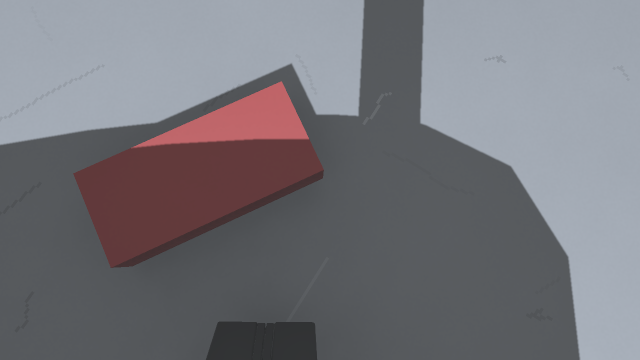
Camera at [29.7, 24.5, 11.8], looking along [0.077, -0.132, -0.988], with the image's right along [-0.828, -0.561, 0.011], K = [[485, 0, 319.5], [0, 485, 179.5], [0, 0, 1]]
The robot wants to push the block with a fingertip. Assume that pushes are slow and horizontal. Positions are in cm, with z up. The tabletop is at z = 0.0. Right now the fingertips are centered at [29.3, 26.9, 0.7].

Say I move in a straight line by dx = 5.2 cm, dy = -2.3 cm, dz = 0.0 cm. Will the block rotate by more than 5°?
Yes.

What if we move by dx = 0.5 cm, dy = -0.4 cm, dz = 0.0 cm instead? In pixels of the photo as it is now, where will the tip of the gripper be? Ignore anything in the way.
[260, 326]
